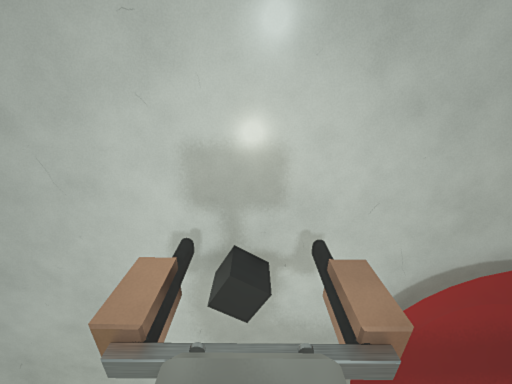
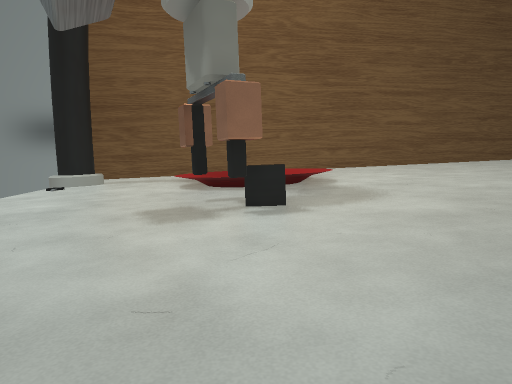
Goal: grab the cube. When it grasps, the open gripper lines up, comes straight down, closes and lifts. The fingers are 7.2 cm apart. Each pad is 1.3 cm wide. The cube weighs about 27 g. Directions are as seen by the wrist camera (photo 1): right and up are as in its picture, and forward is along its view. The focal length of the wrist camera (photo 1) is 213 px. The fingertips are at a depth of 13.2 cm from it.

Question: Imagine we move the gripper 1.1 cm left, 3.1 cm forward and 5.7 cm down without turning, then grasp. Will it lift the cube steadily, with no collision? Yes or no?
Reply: No

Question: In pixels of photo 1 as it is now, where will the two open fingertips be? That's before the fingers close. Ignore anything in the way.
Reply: [192, 309] and [286, 310]

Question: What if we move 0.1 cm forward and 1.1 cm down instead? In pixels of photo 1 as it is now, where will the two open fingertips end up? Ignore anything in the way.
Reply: [195, 262] and [310, 263]
